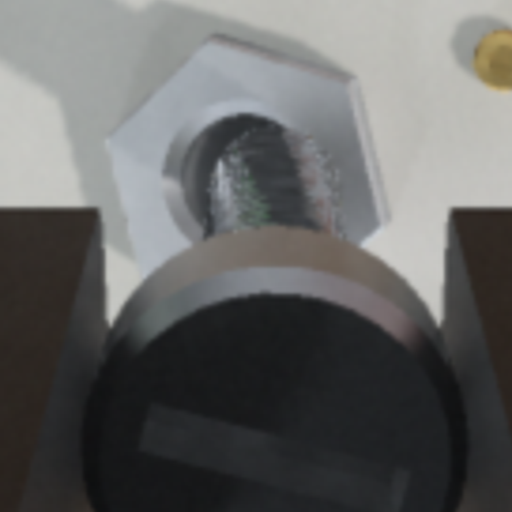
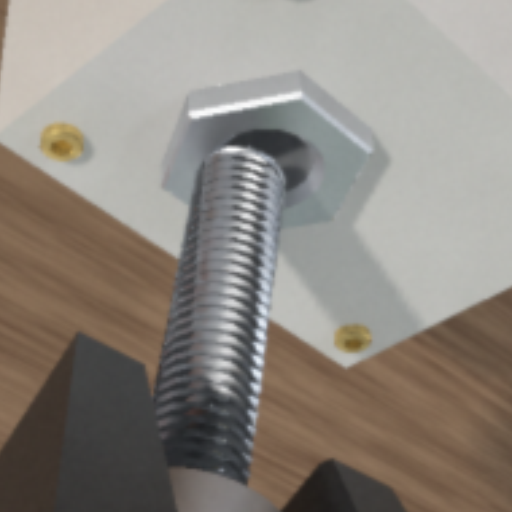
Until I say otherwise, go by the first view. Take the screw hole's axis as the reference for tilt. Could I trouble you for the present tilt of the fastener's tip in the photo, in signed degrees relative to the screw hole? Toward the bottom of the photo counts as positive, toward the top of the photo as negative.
-4.8°

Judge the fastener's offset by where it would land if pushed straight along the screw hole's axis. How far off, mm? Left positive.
-3 mm

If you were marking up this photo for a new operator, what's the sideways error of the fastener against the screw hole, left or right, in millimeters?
Right, 3 mm

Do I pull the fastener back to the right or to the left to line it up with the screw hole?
left

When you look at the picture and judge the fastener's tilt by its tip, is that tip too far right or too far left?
The tip is too far left.

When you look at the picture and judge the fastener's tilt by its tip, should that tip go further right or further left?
The tip should go further right.
